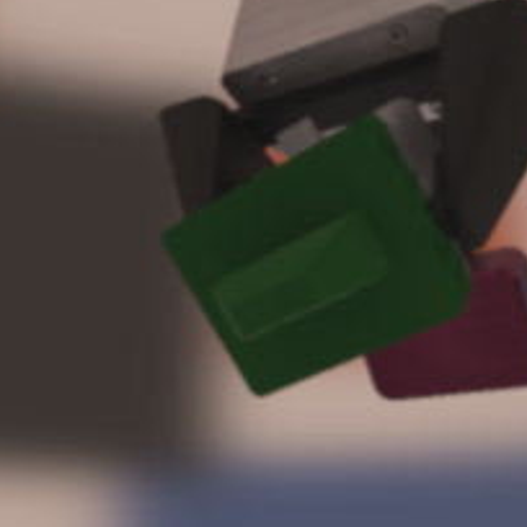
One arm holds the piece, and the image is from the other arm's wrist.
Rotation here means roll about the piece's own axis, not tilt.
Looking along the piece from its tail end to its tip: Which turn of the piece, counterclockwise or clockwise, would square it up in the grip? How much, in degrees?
counterclockwise, 13°

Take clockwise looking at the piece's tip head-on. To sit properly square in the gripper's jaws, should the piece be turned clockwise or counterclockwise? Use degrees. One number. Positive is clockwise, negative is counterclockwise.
13

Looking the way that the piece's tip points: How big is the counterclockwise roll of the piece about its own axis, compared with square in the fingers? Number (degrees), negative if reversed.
-13
